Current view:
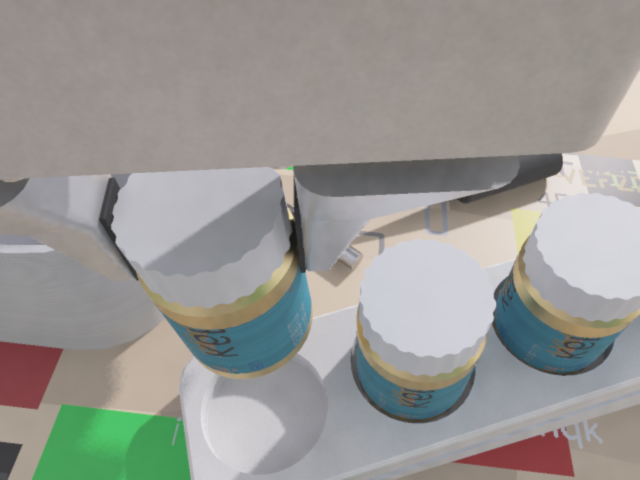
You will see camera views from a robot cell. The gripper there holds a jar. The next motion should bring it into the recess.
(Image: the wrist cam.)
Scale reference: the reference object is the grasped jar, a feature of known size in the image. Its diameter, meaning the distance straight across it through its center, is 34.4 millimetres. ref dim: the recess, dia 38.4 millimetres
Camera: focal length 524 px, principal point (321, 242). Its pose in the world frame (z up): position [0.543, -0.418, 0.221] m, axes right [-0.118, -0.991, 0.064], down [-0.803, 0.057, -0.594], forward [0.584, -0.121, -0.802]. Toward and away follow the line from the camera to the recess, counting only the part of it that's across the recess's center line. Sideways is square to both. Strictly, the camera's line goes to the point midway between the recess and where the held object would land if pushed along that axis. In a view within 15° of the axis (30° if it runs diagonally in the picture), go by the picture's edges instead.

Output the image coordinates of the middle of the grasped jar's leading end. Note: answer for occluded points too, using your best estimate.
(250, 319)
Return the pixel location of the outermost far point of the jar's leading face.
(230, 276)
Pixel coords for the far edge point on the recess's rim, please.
(241, 352)
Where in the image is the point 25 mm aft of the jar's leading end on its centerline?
(229, 272)
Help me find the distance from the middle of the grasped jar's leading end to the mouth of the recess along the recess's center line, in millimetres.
30 mm
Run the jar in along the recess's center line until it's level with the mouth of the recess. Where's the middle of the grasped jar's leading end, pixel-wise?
(266, 361)
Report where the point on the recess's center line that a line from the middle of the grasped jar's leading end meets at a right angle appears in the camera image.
(246, 370)
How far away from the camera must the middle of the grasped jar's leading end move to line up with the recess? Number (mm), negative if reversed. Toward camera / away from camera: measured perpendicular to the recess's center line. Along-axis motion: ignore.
-13
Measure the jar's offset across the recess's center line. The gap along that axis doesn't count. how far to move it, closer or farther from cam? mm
closer, 13 mm
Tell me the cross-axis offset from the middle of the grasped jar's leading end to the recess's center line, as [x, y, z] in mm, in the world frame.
[-14.1, 1.6, -0.5]
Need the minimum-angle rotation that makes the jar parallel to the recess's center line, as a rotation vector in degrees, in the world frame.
[1, 0, 0]
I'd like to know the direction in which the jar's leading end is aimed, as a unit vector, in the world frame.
[0.03, -0.15, -0.99]
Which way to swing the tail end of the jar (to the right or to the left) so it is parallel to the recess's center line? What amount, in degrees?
right, 1°
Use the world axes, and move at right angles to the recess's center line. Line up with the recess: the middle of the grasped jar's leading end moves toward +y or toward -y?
+y
